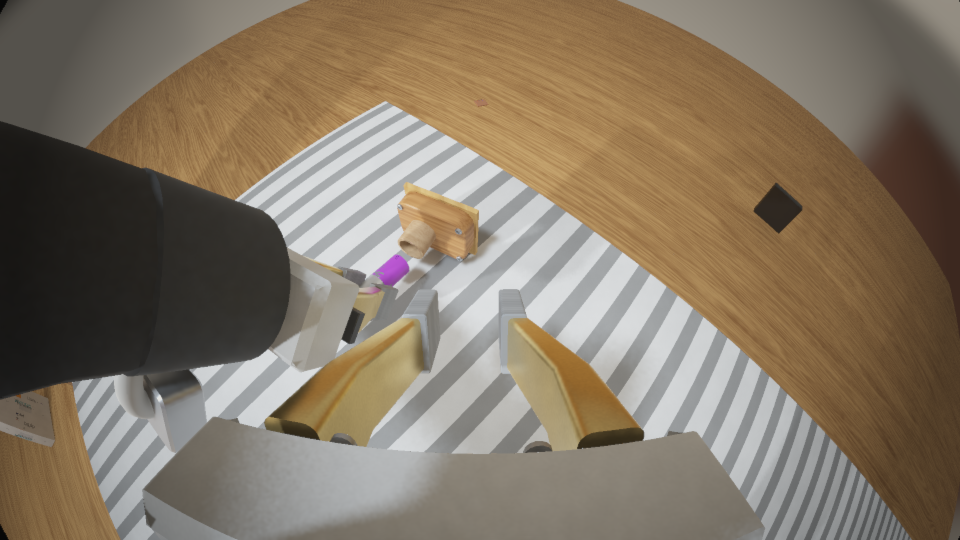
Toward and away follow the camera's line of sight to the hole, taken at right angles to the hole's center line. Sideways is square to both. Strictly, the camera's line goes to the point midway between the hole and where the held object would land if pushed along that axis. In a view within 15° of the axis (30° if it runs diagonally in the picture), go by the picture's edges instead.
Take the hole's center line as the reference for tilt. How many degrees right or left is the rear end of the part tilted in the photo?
12° left.
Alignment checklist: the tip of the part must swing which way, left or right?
left
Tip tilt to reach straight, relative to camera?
8° toward the camera.
